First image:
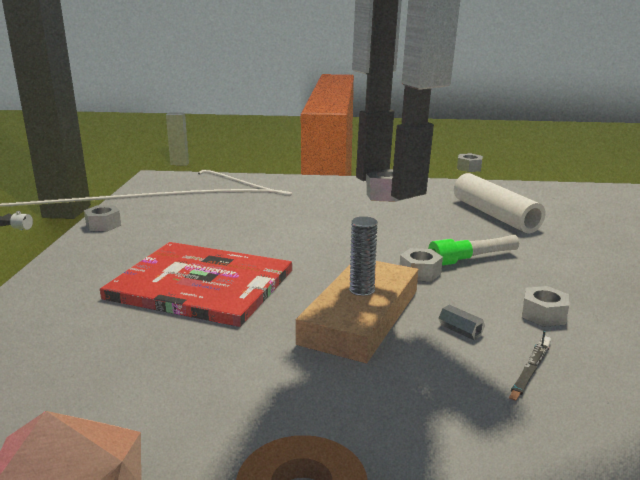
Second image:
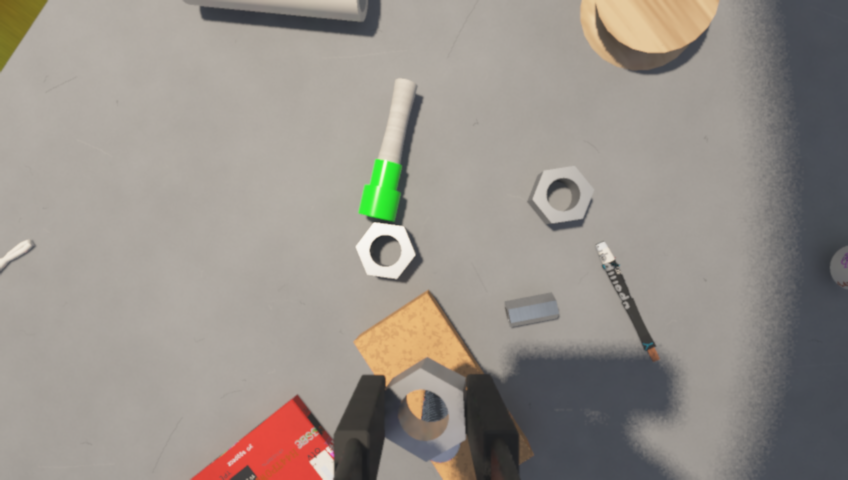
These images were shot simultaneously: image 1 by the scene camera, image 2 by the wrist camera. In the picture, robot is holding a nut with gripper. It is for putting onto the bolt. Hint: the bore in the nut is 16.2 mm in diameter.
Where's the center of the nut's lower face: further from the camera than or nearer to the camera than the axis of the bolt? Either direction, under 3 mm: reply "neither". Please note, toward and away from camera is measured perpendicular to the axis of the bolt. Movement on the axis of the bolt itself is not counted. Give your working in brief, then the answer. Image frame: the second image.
The second image: leading end at (429, 398), bolt at (439, 442)
The first image: leading end at (389, 196), bolt at (364, 220)
Let g be the gap along the axis, d the offset away from the second image's camera, and s the offset to the right in the second image
s ≈ -4.2 mm
In the second image it looks -13.7 mm out along the axis: 0.44 g + 0.9 d + 0.02 s = -13.7
In the first image it looks 15.0 mm out along the axis: 0.93 g - 0.2 d - 0.3 s = 15.0
Solving: g = 10.4 mm, d = -20.2 mm
Answer: nearer
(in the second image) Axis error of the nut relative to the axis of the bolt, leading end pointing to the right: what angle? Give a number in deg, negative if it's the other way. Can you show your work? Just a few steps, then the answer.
Leading end at (429, 398)
10 mm back along its center line: (425, 410)
If it were straight, that would be at (428, 410)
The difference has a component of 3.7 px to the left
At about 3.1 px/mm, that's 3.7 / 3.1 = 1.2 mm
Its back end leans asin(1.2 / 10) = 7° that way, so its leading end points to the right
Answer: 7
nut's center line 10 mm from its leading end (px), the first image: (389, 180)
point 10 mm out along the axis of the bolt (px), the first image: (365, 204)
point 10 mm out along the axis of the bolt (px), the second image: (439, 457)
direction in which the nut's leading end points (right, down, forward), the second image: [0.17, -0.01, 0.99]
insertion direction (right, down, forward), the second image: [0.05, -0.01, 1.00]
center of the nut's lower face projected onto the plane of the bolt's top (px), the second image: (430, 388)
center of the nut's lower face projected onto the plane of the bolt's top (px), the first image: (389, 212)
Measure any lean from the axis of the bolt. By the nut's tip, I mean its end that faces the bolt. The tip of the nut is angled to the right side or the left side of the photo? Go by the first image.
It is angled to the right side.
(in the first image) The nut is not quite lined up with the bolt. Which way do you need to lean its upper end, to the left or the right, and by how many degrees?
To the right, 4°
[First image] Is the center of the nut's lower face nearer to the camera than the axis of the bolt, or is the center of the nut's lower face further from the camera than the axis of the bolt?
further
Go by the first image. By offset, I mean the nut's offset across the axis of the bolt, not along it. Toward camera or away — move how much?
15.0 mm toward the camera.
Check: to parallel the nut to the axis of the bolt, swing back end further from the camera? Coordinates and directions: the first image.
no
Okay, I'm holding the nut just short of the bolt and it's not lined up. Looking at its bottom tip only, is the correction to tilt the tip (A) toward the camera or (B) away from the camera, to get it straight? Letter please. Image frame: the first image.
B
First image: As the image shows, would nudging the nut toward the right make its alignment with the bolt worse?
Yes
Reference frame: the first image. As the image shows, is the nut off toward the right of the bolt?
Yes
